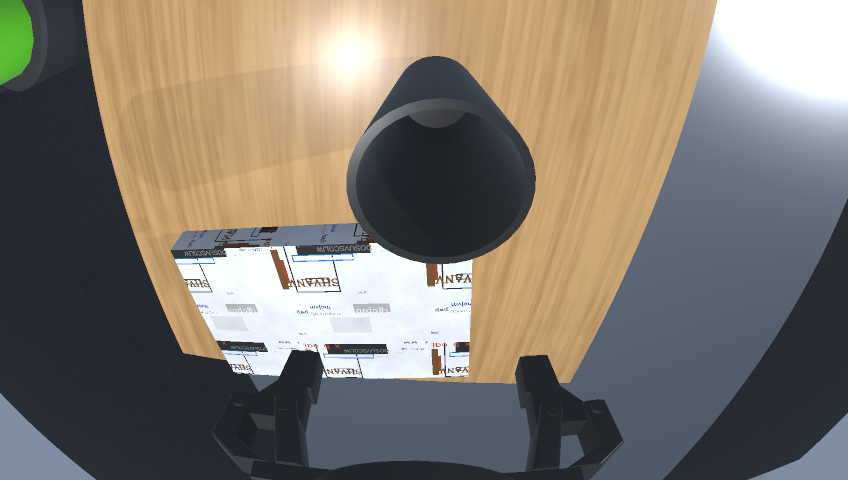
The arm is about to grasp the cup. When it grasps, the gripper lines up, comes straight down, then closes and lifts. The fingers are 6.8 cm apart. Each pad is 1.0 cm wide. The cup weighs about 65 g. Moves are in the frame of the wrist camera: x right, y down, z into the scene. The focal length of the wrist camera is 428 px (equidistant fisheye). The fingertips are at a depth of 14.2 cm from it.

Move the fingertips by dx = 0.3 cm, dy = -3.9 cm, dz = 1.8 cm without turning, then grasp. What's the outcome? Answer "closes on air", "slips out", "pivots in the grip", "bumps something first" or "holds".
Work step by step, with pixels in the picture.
Open fingertips: (338, 247) and (517, 251)
Their height above the table: 11.6 cm
Way in: clear.
Between the pads: nothing. They close 0.2 cm short of it.
Answer: closes on air

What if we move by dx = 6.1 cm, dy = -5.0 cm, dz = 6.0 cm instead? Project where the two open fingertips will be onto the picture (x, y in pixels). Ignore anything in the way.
(477, 222) and (608, 226)

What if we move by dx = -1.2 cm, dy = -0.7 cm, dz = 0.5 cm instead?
(291, 336) and (481, 342)

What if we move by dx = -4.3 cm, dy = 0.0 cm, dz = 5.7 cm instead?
(265, 324) and (402, 331)

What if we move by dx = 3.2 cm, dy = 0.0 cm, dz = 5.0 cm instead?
(416, 332) and (560, 331)

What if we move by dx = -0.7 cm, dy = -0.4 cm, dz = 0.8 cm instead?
(307, 342) and (493, 347)

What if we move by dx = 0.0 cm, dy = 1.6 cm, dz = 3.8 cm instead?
(343, 370) and (497, 373)

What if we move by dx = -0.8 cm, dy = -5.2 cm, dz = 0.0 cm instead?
(295, 211) and (495, 214)
